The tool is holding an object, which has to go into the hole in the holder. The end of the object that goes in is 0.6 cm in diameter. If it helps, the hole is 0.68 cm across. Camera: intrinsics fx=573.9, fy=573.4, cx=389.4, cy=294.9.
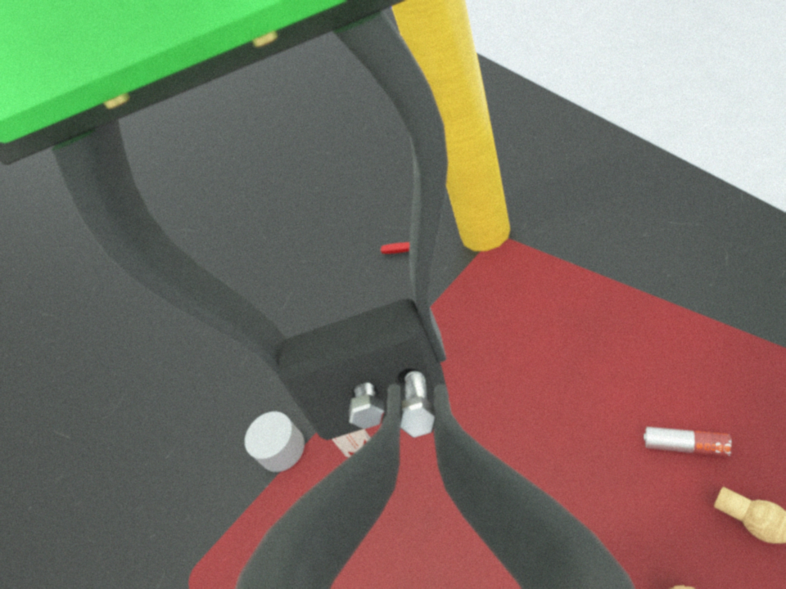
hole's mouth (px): x=409, y=378
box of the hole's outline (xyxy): [397, 370, 420, 386]
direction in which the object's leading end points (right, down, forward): [0.01, -0.34, 0.94]
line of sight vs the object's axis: 28.3 deg
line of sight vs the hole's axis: 45.6 deg
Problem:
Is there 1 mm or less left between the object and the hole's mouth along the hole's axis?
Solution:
yes
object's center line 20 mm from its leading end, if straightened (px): x=424, y=432
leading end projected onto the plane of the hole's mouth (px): x=414, y=377
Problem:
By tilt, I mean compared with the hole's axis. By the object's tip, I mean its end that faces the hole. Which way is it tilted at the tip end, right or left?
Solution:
right
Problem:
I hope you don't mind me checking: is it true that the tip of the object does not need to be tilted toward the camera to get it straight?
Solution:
No
